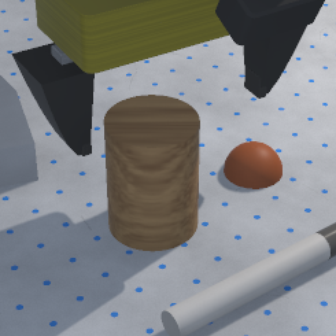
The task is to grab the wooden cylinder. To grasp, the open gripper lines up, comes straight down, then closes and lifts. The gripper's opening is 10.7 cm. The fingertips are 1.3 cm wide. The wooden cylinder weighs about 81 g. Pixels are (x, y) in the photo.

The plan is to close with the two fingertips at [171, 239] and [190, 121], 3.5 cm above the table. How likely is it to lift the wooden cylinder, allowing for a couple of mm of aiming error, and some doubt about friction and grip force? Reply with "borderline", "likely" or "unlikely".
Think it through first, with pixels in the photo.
Way in: clear.
The fingers overlap it by 3.4 cm from their tips.
Width at the pads: 4.7 cm
Once gripped, the pads press on it about 10° from head-on.
Weight: about 81 g
Center of mass: [152, 173], 1.6 cm horizontally from the middle of where it's gripped
The pads can hold that.
Answer: likely
